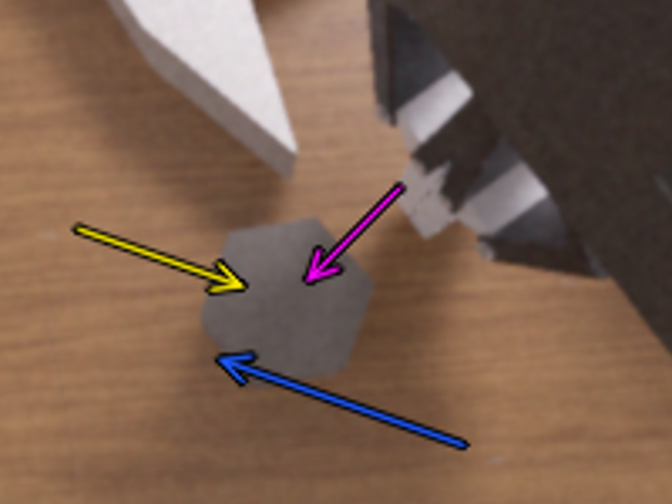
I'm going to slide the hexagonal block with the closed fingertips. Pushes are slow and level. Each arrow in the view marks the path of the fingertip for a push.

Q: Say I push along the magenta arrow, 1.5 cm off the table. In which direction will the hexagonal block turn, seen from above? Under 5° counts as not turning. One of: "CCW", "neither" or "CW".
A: neither
